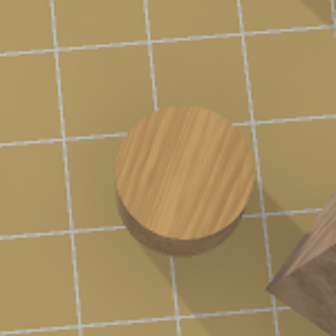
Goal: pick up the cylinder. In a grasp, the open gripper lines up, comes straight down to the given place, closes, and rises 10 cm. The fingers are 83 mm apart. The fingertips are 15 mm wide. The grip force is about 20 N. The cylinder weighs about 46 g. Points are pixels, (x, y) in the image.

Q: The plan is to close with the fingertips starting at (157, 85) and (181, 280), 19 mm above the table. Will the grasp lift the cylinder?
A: Yes
